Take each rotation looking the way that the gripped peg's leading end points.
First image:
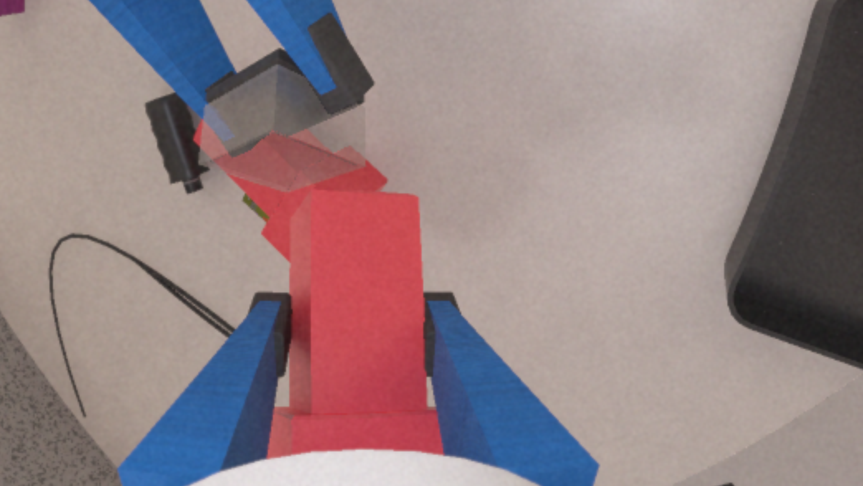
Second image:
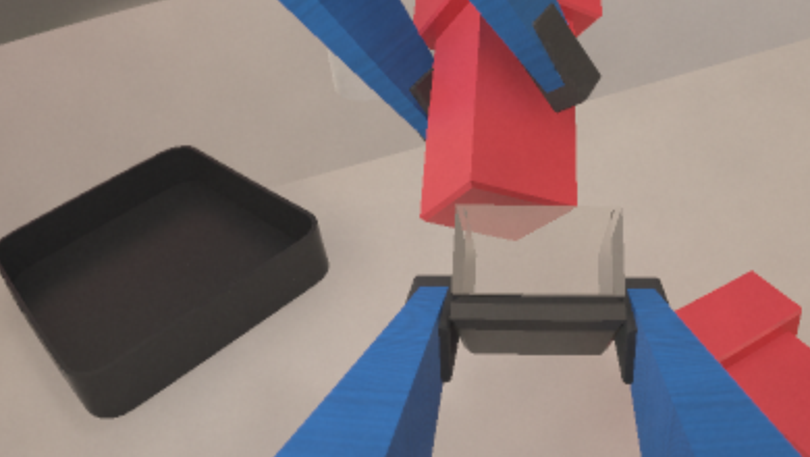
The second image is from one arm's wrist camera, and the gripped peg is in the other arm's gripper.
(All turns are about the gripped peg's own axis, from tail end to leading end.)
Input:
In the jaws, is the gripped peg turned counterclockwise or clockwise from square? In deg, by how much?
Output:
Clockwise, 16°
